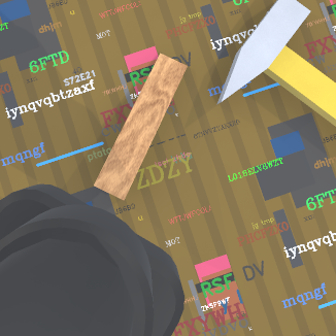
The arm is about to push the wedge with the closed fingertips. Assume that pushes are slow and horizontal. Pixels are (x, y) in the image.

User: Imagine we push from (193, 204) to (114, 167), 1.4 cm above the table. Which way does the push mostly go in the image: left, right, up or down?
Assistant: left

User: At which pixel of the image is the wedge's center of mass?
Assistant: (134, 142)

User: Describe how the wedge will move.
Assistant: It slides, and turns clockwise by about 25° (seen from above).
